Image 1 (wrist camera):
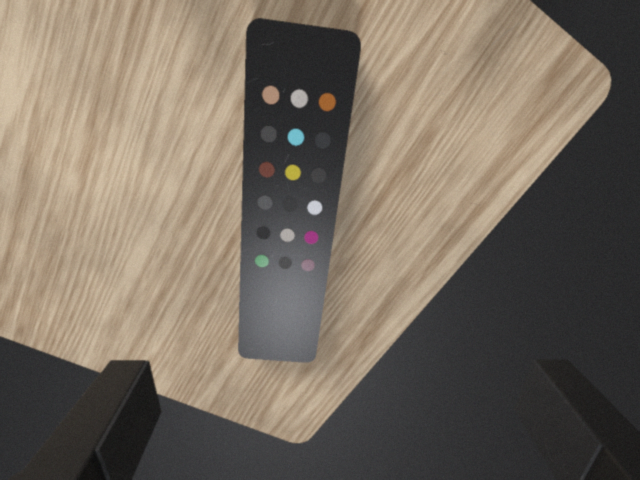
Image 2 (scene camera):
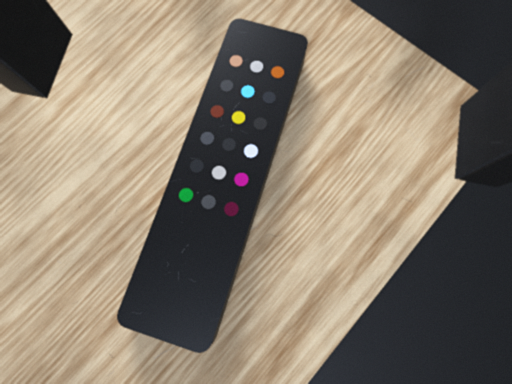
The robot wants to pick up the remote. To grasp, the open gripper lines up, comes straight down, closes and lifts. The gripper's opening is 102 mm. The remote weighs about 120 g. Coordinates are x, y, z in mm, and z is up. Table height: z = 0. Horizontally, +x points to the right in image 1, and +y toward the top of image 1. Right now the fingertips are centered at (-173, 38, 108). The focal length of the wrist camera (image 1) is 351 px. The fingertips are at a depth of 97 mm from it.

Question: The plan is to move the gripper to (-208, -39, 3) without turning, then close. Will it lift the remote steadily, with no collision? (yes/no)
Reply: yes

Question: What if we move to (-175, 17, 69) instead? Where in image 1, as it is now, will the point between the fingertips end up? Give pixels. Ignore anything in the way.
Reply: (327, 345)

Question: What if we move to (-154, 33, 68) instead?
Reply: (380, 310)

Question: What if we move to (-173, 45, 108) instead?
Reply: (343, 367)

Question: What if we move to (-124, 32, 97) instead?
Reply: (491, 367)
